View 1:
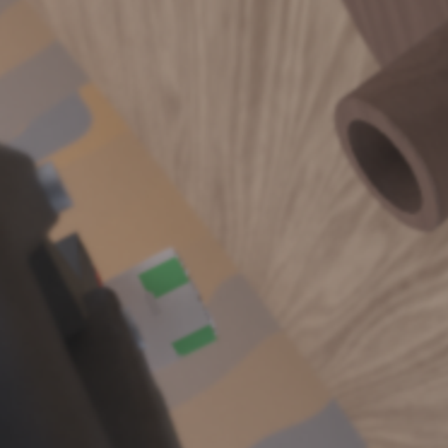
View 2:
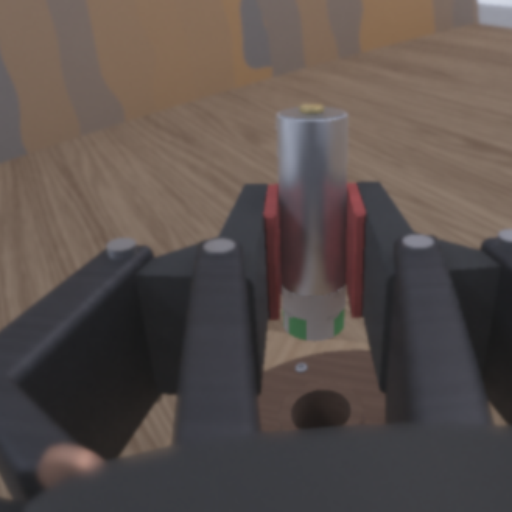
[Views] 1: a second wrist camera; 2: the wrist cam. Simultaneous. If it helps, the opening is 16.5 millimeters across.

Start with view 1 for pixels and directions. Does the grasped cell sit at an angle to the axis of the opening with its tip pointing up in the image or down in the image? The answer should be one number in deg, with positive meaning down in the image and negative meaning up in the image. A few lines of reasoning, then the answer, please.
Tip at [196, 292]
10 mm back along its center line: [131, 325]
If it were straight, that would be at [137, 335]
The difference has a component of 11.2 px up in the image
At about 7.28 px/mm, that's 11.2 / 7.28 = 1.5 mm
Its rear end leans asin(1.5 / 10) = 9° that way, so its tip points down in the image
Answer: 9
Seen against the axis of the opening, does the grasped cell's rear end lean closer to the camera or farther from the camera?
farther
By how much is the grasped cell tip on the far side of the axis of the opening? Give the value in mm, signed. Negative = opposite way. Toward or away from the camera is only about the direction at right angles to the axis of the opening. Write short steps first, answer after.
View 1: tip at [196, 292], opening at [384, 167]
View 2: tip at [313, 324], opening at [320, 411]
Let g be the gap along the axis, d the offset away from view 1's camera, and s the offset downward in view 1
s ≈ -1.6 mm
In view 1 it looks 30.4 mm out along the axis: 0.92 g + 0.38 d = 30.4
In view 2 it looks 20.5 mm out along the axis: 0.62 g + 0.74 d - 0.26 s = 20.5
Solving: g = 33.4 mm, d = -0.8 mm
Answer: -0.8
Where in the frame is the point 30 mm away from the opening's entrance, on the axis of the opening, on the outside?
[222, 289]
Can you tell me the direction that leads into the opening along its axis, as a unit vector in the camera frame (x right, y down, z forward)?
[0.82, -0.57, 0.01]
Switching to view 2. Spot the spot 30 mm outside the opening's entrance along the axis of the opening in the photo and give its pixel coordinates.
[308, 335]
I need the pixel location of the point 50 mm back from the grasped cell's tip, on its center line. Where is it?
[311, 112]
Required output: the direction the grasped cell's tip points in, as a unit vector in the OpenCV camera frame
[0.02, 0.97, 0.25]
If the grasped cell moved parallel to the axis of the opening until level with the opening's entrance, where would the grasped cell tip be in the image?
[327, 410]
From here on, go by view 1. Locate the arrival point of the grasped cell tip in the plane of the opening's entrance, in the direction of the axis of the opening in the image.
[378, 157]
